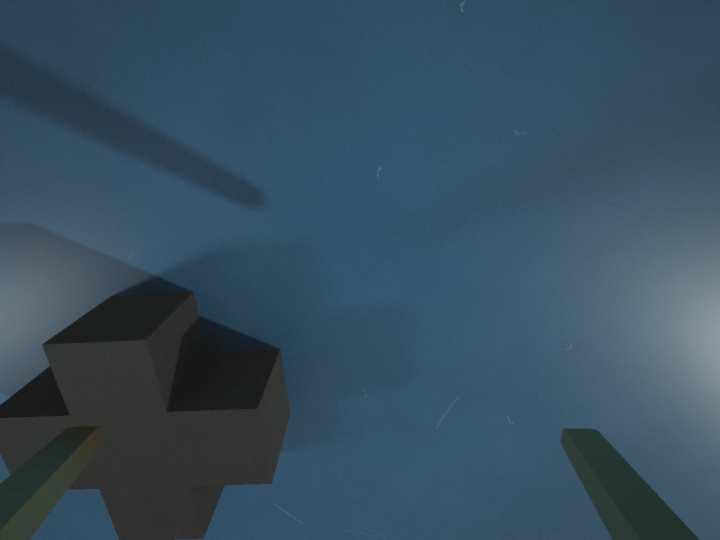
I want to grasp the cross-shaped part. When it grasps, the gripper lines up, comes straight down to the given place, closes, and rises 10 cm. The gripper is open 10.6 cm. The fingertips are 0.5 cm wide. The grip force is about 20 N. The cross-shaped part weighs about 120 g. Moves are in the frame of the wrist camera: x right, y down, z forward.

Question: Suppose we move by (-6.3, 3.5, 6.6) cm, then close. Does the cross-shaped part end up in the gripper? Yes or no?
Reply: Yes

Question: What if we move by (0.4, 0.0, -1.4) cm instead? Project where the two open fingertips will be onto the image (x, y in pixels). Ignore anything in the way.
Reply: (79, 460) and (619, 463)

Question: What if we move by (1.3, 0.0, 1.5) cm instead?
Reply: (186, 410) and (582, 411)
